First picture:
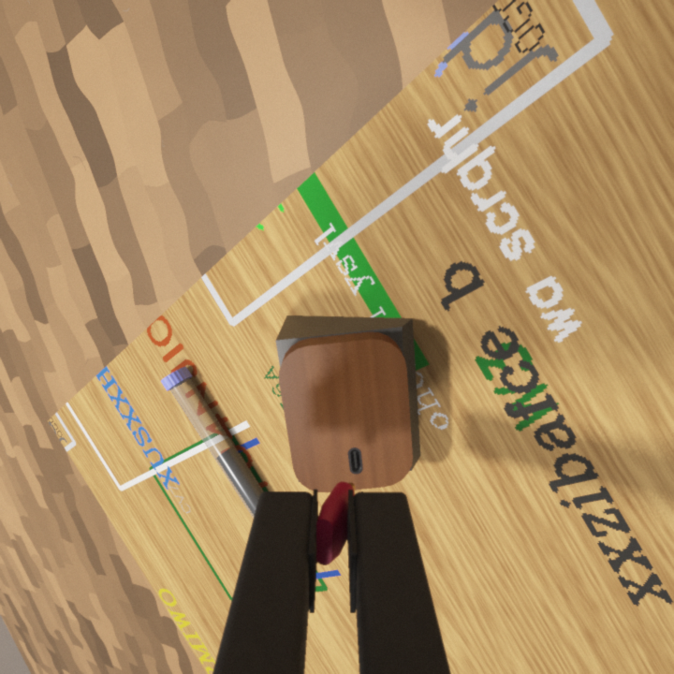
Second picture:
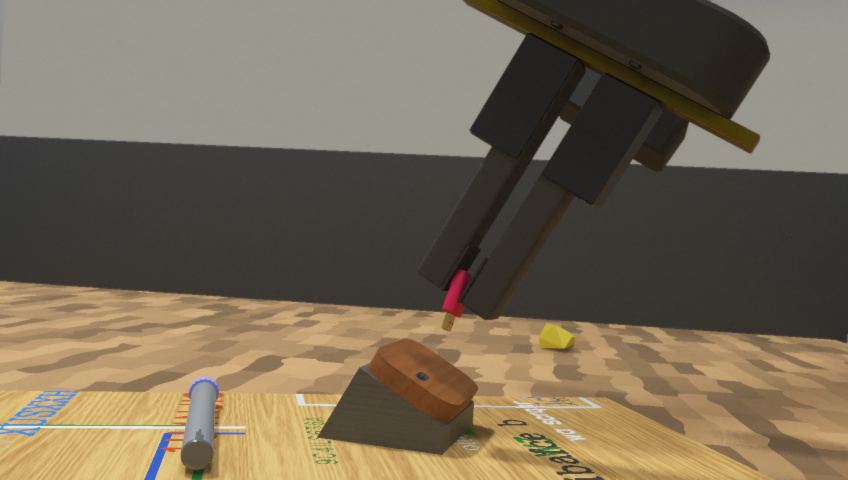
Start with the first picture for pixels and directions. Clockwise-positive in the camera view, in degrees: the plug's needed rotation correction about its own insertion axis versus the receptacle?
-7°
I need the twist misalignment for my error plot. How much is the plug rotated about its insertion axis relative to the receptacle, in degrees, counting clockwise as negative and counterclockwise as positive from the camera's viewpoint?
-7°
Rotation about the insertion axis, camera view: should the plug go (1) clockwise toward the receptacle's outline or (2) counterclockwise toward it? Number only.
2
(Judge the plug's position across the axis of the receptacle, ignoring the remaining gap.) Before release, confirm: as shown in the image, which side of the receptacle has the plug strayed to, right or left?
Left
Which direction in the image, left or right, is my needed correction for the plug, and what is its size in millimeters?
Right, 2.2 mm
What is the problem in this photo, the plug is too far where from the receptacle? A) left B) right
A
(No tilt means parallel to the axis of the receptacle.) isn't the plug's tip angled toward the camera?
no
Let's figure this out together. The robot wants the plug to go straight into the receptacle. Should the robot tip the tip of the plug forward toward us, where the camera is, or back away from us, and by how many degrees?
Forward toward us, 13 degrees.
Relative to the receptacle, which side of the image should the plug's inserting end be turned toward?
Left
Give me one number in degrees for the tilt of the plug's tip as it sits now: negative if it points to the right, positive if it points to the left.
-16°
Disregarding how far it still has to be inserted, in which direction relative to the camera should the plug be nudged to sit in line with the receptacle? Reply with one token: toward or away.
away
